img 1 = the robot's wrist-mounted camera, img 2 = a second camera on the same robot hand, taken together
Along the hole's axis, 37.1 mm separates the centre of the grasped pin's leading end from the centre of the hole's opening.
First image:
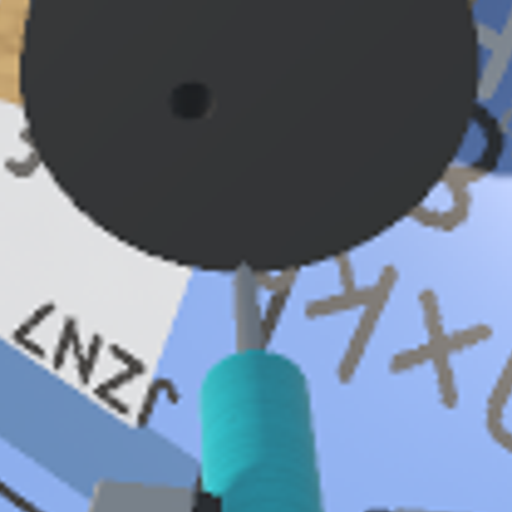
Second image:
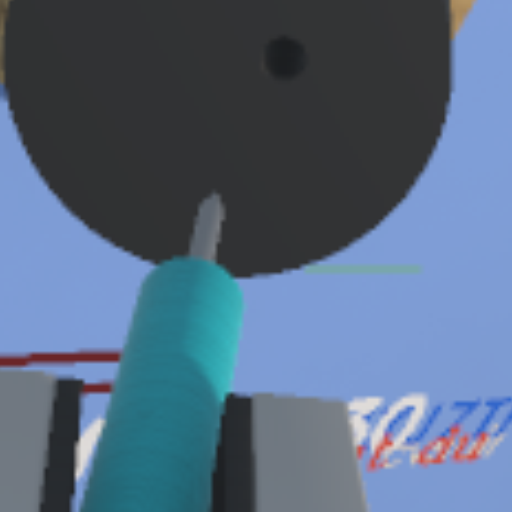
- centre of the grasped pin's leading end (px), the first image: (243, 263)
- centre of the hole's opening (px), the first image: (192, 102)
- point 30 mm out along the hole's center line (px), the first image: (197, 227)
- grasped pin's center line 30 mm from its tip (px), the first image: (258, 447)
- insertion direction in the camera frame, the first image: [-0.06, -0.71, 0.70]
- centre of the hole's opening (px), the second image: (283, 59)
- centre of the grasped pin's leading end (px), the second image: (215, 194)
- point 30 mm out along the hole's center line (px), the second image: (264, 169)
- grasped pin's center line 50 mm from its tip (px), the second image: (151, 485)
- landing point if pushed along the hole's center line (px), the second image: (245, 54)
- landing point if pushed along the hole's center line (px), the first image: (230, 102)
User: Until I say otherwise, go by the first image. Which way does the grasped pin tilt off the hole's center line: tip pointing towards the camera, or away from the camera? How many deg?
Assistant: 0°
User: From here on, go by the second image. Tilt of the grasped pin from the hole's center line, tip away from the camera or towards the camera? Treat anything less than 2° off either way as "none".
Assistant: none
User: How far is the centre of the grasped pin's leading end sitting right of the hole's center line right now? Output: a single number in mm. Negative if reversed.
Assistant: -4.4
